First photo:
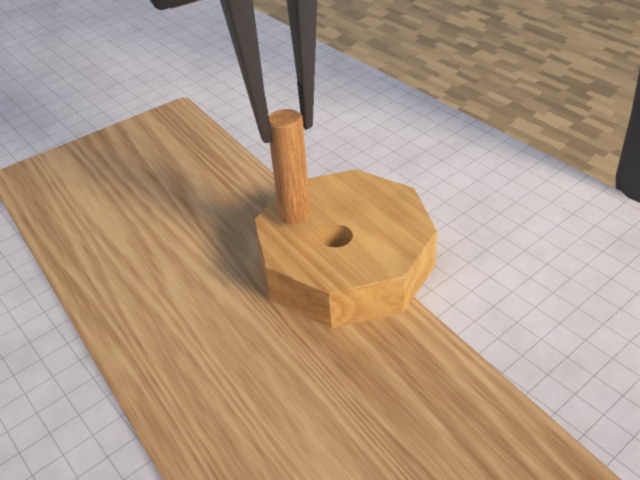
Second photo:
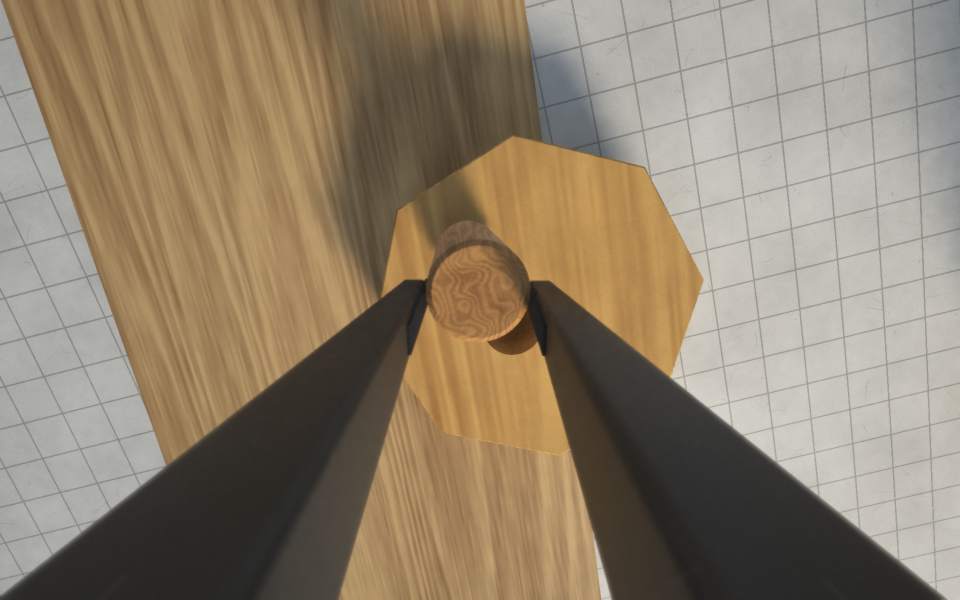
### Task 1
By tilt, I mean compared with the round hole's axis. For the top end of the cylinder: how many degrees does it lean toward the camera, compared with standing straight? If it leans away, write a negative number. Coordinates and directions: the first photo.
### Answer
-2.7°
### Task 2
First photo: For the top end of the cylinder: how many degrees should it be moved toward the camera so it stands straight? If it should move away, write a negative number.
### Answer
+2.7°
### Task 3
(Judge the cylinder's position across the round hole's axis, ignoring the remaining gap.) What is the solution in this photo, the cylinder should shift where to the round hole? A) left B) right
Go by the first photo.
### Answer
B
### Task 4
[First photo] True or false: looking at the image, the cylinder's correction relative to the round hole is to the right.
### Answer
True
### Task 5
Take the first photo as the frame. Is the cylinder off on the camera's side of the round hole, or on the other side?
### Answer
the other side
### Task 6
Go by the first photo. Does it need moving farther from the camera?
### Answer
No.
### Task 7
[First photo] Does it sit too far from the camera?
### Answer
Yes.
